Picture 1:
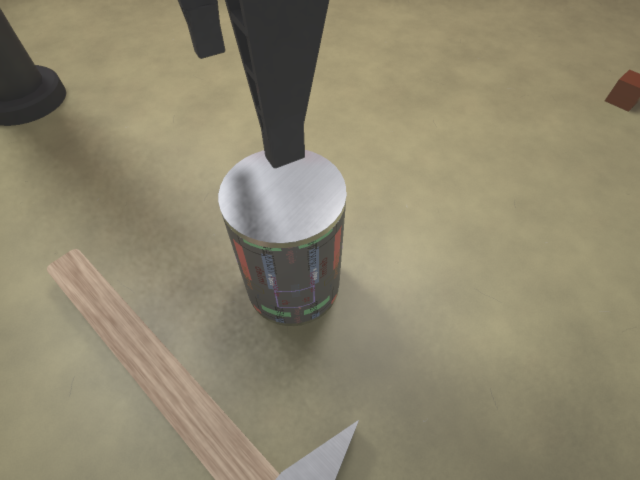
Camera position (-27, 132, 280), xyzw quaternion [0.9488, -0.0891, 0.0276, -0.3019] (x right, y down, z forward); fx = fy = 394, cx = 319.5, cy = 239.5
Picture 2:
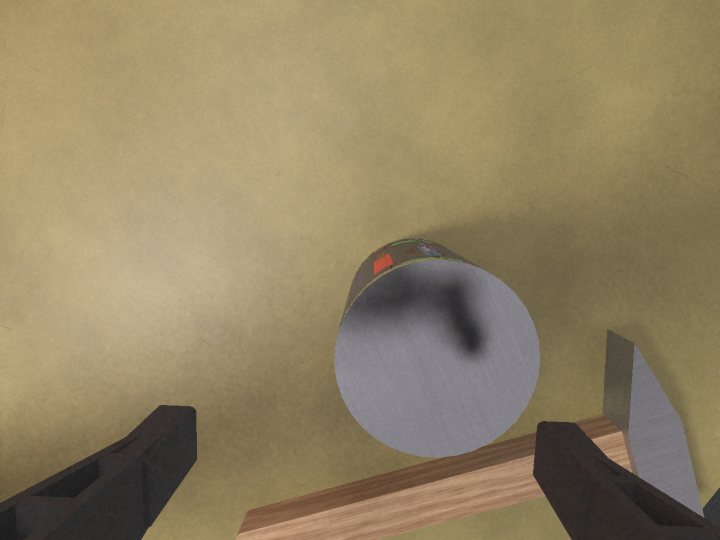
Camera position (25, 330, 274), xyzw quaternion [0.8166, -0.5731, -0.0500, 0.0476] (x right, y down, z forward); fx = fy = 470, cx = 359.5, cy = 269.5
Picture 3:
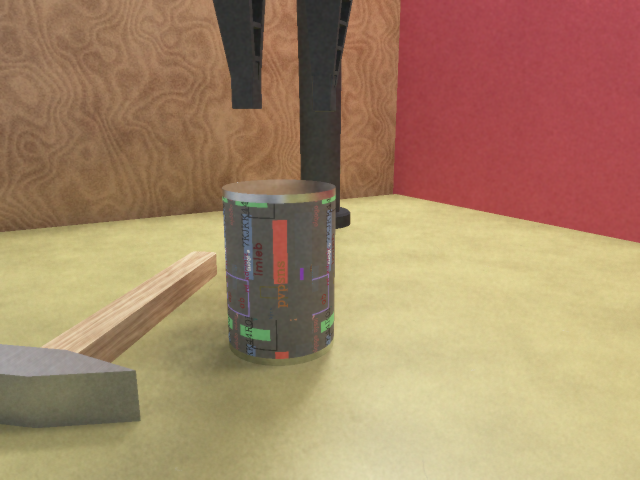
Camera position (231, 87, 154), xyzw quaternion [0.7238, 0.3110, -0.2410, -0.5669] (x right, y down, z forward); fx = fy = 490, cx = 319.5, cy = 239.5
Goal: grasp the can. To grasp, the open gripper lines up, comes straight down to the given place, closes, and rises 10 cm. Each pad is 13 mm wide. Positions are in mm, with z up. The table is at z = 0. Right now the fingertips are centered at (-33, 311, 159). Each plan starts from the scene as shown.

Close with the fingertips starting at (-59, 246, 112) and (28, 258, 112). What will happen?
The fingers miss it, and close on air.

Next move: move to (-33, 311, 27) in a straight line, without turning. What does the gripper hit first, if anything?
The can

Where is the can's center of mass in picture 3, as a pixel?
(280, 266)

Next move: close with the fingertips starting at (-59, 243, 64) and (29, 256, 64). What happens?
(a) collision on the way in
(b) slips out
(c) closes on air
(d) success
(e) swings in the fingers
b

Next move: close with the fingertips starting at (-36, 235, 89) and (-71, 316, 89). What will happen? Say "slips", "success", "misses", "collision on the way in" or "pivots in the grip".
slips

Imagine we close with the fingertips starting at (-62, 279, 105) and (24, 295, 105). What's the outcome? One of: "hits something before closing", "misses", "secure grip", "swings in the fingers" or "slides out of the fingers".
secure grip

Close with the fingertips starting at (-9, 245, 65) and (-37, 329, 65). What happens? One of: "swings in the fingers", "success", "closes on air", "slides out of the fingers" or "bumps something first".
success

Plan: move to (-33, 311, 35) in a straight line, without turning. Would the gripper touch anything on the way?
Yes.

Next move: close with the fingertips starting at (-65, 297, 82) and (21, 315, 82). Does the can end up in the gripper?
Yes

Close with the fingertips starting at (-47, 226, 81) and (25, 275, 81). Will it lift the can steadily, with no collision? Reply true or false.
false

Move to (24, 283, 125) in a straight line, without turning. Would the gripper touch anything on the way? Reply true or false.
false

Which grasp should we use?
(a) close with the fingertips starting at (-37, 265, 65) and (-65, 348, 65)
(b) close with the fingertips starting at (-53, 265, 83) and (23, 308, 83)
(b)

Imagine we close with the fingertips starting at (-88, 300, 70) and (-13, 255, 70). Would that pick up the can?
No

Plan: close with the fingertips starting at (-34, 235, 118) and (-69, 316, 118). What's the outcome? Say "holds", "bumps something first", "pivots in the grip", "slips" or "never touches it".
never touches it

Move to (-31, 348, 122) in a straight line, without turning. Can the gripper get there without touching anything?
Yes

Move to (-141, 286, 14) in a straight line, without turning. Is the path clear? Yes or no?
No
